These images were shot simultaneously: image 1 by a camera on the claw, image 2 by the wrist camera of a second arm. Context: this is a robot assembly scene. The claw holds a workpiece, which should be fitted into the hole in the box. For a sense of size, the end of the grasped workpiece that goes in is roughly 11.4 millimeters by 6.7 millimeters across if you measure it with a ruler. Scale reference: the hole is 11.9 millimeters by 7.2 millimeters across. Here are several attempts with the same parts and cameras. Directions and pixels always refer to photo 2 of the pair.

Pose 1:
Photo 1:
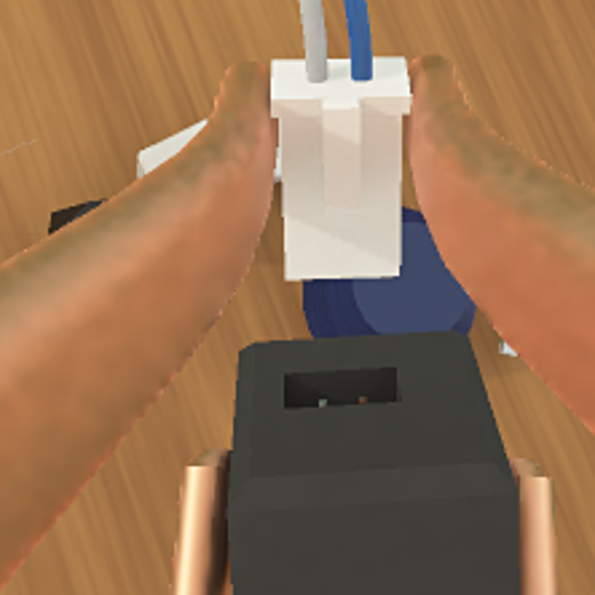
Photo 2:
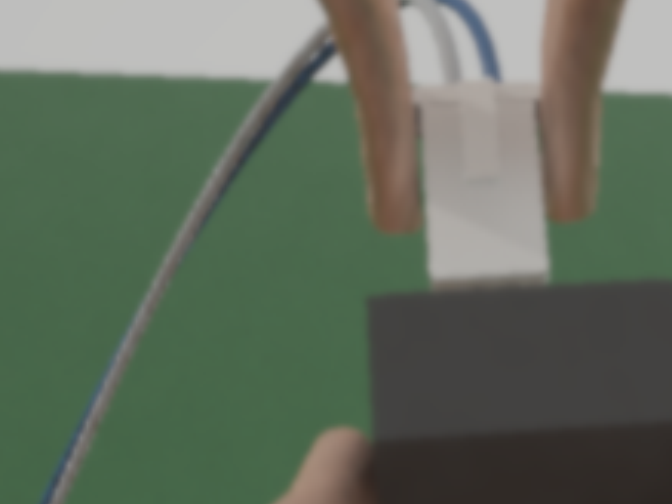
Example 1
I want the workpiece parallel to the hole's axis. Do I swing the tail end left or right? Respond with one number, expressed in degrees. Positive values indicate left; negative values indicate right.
2

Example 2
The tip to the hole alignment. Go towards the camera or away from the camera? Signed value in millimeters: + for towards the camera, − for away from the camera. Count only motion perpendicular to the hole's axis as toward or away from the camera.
1.6

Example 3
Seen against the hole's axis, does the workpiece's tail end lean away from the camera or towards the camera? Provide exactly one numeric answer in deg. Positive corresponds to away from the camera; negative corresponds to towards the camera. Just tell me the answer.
-15

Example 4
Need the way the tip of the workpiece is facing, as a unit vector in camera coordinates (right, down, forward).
[0.08, 0.94, -0.34]

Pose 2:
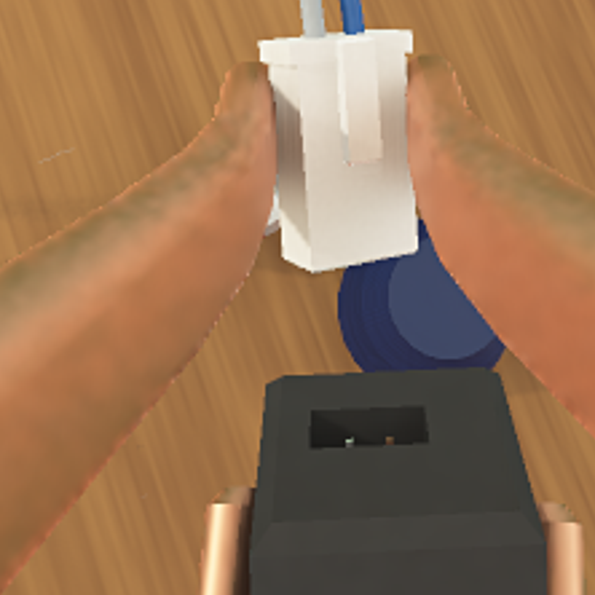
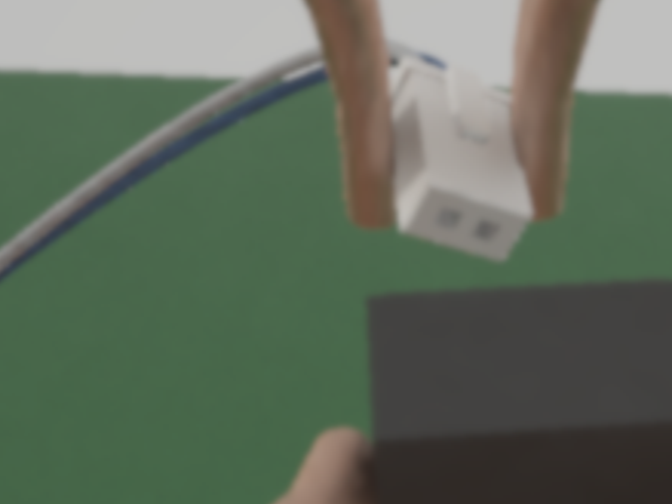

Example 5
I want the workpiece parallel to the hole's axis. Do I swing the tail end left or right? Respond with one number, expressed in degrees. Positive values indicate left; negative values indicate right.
-3

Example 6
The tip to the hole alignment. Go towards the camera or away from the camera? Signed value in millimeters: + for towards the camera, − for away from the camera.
-1.8

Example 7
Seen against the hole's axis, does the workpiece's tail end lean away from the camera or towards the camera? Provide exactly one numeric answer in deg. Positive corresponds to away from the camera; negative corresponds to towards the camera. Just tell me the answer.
9

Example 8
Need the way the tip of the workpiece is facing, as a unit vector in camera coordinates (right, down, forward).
[0.16, 0.70, -0.69]

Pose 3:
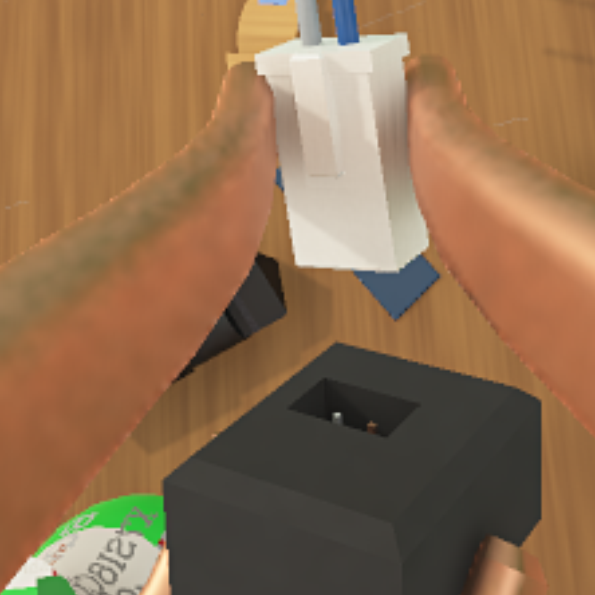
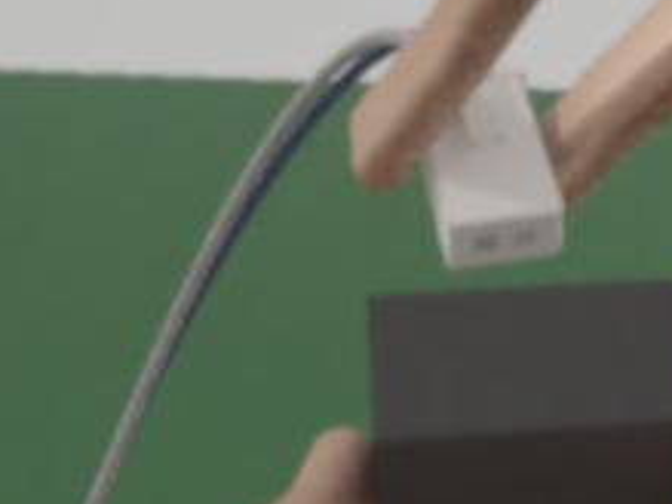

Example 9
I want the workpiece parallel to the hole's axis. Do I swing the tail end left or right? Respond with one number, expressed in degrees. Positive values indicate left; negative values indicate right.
-7

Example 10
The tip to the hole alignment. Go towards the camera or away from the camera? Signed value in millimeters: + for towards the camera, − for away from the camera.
-1.1

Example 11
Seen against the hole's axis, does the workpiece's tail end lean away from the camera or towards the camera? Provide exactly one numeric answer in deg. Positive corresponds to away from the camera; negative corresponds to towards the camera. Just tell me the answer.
-1

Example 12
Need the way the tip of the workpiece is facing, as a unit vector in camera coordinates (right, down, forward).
[0.24, 0.79, -0.56]

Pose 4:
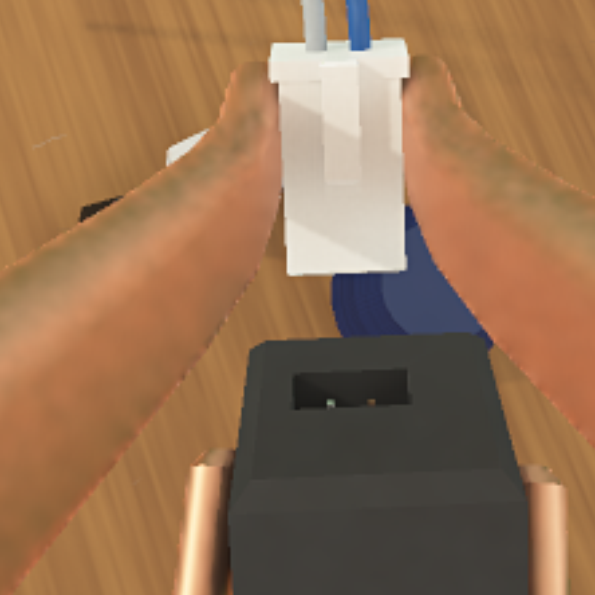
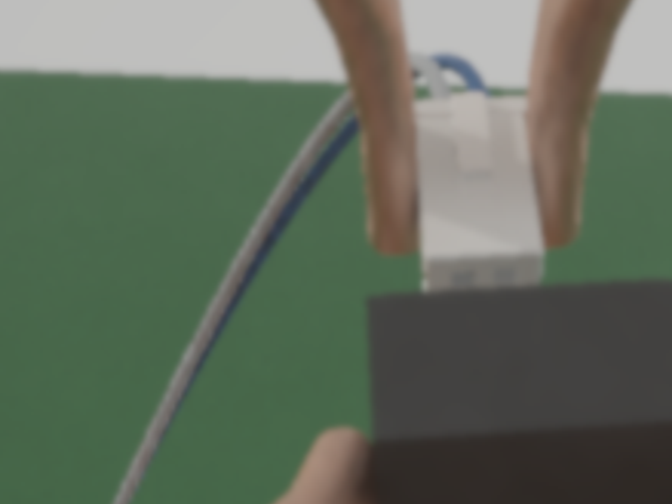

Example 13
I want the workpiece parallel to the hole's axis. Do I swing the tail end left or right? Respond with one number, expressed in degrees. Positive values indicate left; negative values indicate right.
0

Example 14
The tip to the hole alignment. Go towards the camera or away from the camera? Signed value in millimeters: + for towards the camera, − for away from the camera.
0.0

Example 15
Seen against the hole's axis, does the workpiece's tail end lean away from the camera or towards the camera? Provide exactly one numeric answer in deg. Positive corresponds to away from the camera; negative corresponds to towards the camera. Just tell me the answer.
0

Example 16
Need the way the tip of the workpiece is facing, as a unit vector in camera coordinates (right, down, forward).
[0.12, 0.81, -0.58]
